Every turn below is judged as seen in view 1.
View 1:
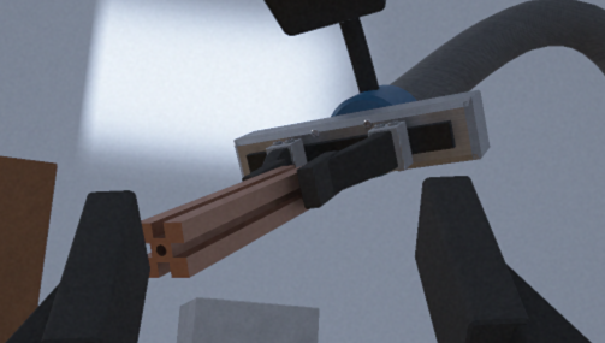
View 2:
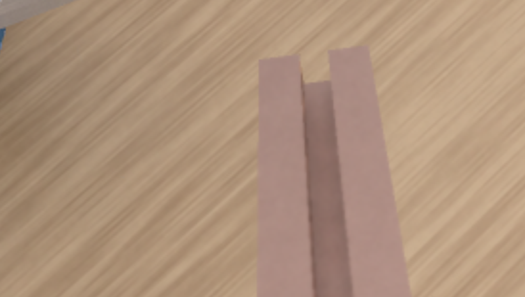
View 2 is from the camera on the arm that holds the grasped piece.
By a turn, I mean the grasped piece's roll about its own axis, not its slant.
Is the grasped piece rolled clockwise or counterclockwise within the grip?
clockwise
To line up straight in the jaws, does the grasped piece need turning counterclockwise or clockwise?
counterclockwise
